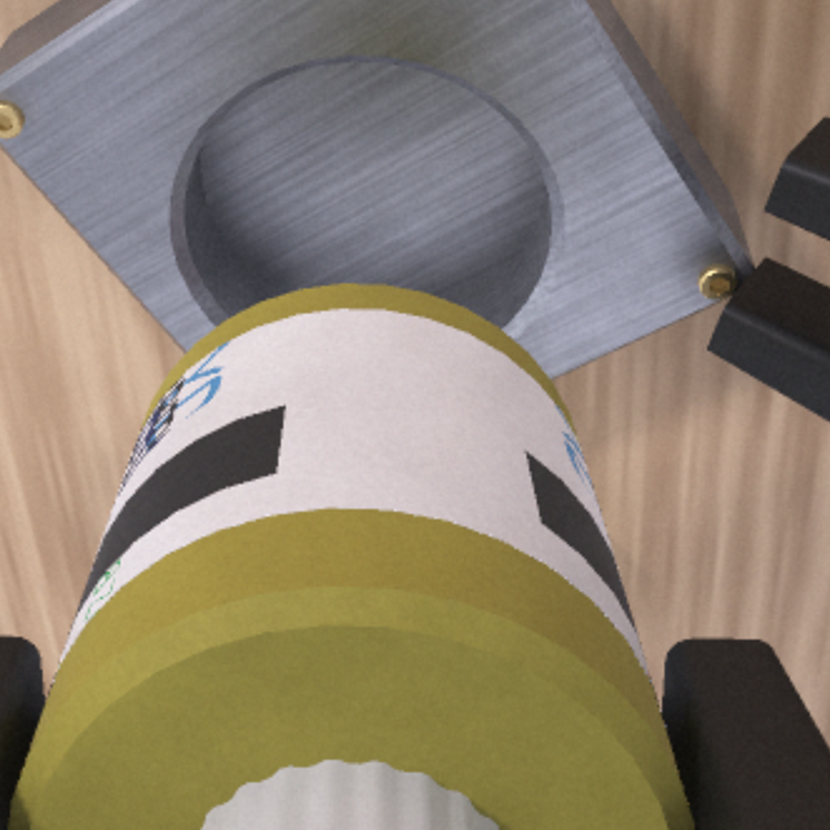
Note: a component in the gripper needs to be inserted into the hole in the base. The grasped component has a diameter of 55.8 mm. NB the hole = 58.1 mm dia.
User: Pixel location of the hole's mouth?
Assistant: [365, 236]
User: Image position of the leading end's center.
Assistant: [357, 486]
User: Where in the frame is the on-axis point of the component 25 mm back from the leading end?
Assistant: [355, 602]
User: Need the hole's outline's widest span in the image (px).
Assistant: 370
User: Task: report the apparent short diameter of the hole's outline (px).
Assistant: 311
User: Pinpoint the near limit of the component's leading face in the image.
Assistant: [375, 294]
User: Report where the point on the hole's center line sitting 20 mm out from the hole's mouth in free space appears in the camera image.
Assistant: [357, 310]
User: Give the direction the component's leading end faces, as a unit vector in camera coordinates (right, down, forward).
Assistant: [0.03, -0.32, 0.95]
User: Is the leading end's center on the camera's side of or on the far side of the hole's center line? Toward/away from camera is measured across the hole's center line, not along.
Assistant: far side
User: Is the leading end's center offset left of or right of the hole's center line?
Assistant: right
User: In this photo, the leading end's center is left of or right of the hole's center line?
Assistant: right
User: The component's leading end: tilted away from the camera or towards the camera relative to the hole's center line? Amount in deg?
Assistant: 14° away
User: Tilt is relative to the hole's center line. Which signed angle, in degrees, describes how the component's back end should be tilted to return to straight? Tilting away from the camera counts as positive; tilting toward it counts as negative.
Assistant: +14°
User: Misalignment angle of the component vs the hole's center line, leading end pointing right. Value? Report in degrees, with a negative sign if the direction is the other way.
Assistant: -2
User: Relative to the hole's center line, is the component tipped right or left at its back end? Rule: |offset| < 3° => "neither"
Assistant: neither
